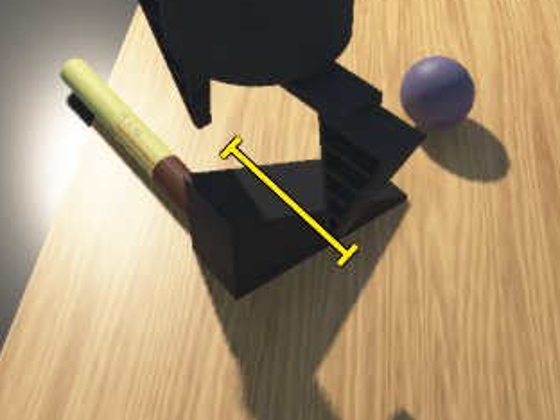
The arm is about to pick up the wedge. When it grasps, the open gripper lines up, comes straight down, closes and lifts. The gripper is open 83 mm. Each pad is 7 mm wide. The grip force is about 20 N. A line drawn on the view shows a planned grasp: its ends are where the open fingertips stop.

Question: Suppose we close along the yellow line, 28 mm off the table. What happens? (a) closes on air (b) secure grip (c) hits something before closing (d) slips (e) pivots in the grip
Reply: b
